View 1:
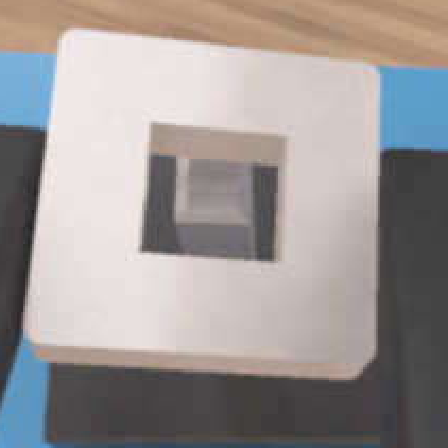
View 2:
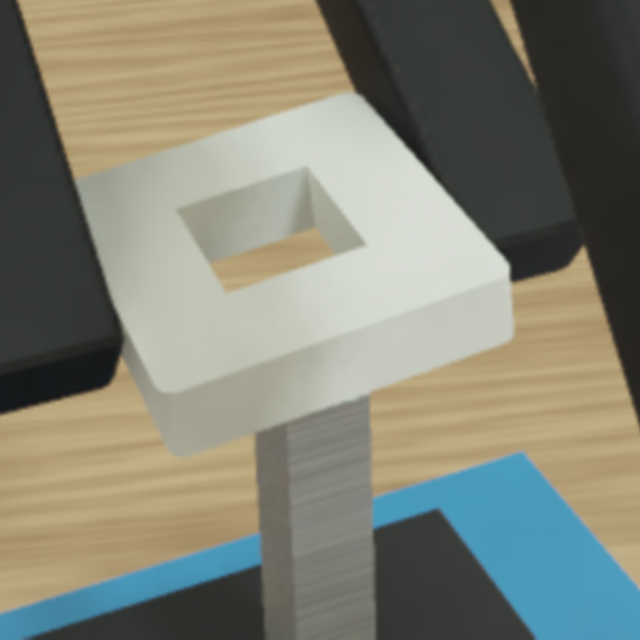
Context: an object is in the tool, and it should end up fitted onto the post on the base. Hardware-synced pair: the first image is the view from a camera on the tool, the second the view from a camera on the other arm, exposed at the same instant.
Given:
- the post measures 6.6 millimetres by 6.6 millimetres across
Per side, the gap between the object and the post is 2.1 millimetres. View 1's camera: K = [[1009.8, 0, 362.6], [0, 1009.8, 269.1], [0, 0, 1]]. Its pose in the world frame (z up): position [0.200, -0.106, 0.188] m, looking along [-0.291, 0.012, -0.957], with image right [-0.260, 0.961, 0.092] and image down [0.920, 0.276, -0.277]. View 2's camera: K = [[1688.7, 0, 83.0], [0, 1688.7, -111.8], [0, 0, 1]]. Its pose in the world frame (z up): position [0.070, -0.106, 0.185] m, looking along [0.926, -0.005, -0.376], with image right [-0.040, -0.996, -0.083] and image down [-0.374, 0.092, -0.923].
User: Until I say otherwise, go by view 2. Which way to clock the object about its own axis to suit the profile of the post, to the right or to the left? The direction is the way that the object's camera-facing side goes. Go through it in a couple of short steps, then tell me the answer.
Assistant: Across its leading end, its midline runs from (116, 346) to (434, 236)
Matched to the post, that would run from (117, 349) to (432, 233)
So it's rolled about 2° to the left
Final answer: Right

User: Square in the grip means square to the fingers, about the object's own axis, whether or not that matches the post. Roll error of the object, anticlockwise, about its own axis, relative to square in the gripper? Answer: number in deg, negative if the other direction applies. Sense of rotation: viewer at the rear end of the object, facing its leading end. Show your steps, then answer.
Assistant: Across its leading end, its midline runs from (116, 346) to (434, 236)
Square in the fingers, that would run from (116, 345) to (434, 236)
So it's rolled about 0°
Final answer: 0

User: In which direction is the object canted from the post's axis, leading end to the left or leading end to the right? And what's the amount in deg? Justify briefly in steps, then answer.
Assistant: Leading end at (278, 290)
10 mm back along its center line: (261, 182)
If it were straight, that would be at (273, 175)
The difference has a component of 11.3 px to the left
At about 13.84 px/mm, that's 11.3 / 13.84 = 0.8 mm
Its rear end leans asin(0.8 / 10) = 5° that way, so its leading end points to the right
Final answer: Right, 5°

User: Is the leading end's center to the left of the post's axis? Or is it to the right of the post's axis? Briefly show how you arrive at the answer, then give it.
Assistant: Leading end at (278, 290), post at (308, 367)
Gap along the axis ≈ 3.9 mm
Pushed straight on, it lands at (280, 332)
Its miss has a component of 26.4 px to the left
Scale that way ≈ 13.48 px/mm
Offset = 26.4 / 13.48 = 2.0 mm
Final answer: Left

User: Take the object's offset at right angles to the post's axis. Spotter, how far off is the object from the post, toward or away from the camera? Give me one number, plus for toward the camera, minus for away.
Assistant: -4.2 mm

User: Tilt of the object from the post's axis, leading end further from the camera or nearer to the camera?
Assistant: Further

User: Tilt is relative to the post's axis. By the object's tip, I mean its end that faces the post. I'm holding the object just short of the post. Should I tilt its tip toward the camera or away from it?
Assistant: Toward the camera.
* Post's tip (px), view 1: (213, 184)
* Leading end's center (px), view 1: (211, 219)
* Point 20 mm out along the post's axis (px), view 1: (198, 80)
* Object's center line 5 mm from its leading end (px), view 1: (214, 196)
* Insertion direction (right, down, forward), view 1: [-0.09, 0.28, 0.96]
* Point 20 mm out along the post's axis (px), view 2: (298, 131)
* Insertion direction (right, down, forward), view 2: [0.08, 0.92, 0.38]
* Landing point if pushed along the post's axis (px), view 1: (213, 233)

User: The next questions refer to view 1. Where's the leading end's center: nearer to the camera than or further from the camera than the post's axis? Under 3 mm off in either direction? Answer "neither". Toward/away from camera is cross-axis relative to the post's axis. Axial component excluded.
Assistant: Nearer

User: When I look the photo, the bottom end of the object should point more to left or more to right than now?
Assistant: right
